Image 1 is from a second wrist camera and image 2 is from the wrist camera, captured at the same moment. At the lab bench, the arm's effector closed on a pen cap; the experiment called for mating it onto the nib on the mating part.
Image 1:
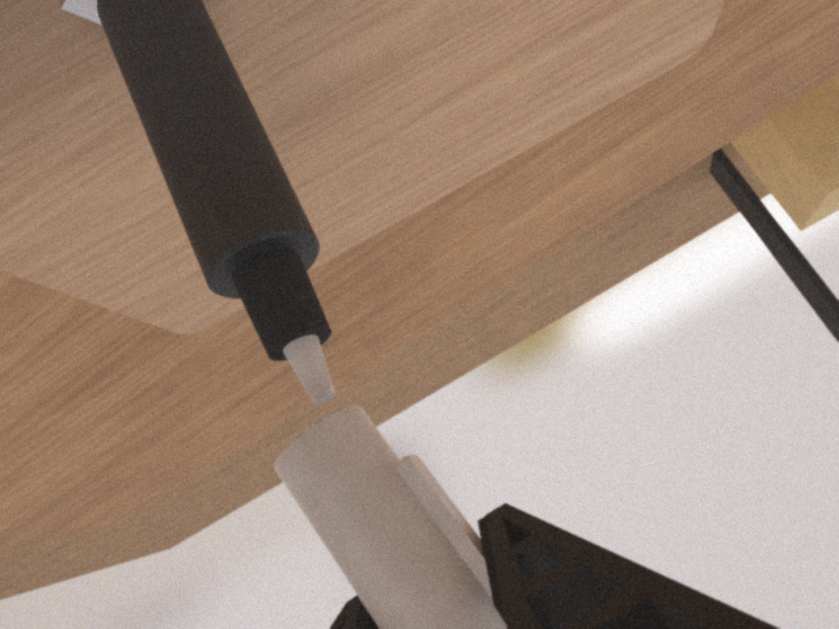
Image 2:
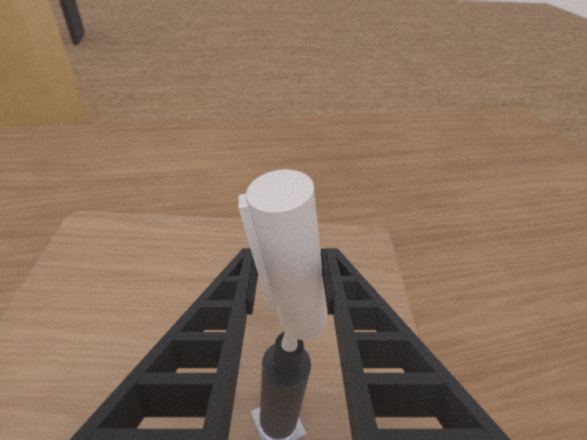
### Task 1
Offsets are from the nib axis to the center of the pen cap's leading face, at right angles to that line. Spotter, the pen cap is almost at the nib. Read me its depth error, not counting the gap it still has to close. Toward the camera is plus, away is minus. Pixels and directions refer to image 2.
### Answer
-3 mm
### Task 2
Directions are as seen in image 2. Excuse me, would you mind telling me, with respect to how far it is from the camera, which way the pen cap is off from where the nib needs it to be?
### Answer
Too far from the camera
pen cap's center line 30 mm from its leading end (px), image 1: [434, 602]
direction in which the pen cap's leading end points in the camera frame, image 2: [0.13, 0.71, 0.70]
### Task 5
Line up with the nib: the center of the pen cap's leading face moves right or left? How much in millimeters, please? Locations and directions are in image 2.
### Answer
left, 4 mm
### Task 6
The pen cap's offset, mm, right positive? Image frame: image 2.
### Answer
4 mm
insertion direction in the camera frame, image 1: [-0.44, -0.85, 0.30]
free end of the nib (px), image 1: [324, 398]
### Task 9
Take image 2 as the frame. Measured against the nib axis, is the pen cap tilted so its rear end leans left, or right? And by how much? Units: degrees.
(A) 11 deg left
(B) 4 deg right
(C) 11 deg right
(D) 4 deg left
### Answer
A
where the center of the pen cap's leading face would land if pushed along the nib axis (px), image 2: [302, 325]
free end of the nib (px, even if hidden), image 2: [291, 330]
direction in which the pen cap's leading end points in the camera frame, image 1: [-0.61, -0.73, 0.30]
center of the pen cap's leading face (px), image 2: [303, 318]
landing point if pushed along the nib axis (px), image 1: [307, 411]
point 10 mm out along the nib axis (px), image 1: [350, 457]
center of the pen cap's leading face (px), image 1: [318, 437]
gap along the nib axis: 4 mm
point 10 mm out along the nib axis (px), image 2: [293, 314]
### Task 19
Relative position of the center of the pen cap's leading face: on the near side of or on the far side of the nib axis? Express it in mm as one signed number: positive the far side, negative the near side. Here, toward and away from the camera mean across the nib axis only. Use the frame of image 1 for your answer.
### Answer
+3
